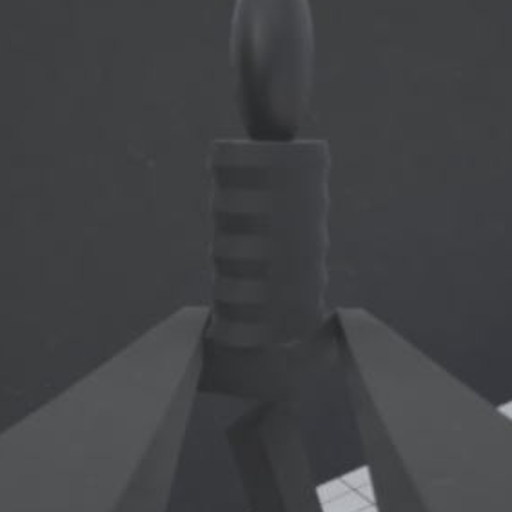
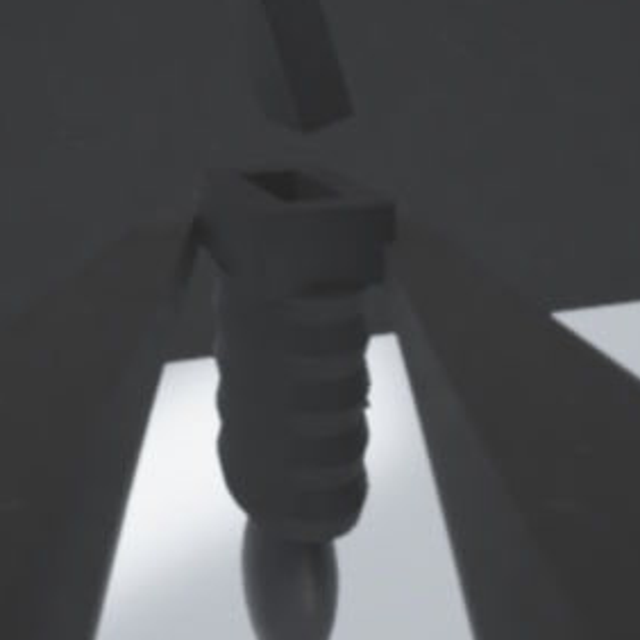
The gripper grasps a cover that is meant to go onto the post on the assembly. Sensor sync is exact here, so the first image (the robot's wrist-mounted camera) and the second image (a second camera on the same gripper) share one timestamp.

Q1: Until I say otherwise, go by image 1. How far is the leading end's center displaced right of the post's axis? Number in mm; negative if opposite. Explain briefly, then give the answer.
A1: Leading end at (269, 374), post at (257, 411)
Gap along the axis ≈ 7.4 mm
Pushed straight on, it lands at (280, 409)
Its miss has a component of 23.1 px right
Scale that way ≈ 4.99 px/mm
Offset = 23.1 / 4.99 = 4.6 mm
Answer: 4.6

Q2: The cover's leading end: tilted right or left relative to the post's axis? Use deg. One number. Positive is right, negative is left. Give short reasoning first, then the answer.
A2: Leading end at (269, 374)
50 mm back along its center line: (272, 114)
If it were straight, that would be at (190, 127)
The difference has a component of 79.9 px right
At about 5.37 px/mm, that's 79.9 / 5.37 = 14.9 mm
Its rear end leans asin(14.9 / 50) = 17° that way, so its leading end points left
Answer: -17

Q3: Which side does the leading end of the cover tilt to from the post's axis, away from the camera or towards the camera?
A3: Away

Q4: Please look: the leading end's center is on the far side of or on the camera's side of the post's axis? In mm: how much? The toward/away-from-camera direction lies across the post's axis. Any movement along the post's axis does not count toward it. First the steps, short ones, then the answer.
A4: Image 1: leading end at (269, 374), post at (257, 411)
Image 2: leading end at (289, 184), post at (307, 116)
Let g be the gap along the axis, d the offset away from image 1's camera, and s the offset to the right in image 1
s ≈ 4.6 mm
In image 1 it looks 6.0 mm out along the axis: 0.96 g + 0.26 d = 6.0
In image 2 it looks 8.0 mm out along the axis: 0.97 g - 0.24 d - 0.04 s = 8.0
Solving: g = 7.4 mm, d = -4.2 mm
Answer: Camera's side, 4.2 mm

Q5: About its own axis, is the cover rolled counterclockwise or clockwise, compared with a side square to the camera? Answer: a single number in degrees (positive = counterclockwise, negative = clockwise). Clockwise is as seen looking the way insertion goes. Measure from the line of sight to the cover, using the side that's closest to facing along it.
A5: -21

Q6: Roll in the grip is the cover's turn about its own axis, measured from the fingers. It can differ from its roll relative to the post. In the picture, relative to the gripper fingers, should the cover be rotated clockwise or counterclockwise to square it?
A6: It should be rotated counterclockwise.
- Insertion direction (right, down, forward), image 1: [0.30, 0.95, 0.12]
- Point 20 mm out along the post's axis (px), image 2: (349, 245)
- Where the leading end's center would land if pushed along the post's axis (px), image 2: (272, 135)

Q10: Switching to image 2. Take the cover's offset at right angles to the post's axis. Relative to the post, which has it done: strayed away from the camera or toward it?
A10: toward

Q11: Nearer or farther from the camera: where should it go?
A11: farther

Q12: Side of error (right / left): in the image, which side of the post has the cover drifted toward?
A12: Left

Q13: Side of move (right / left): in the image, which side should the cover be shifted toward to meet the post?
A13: Right
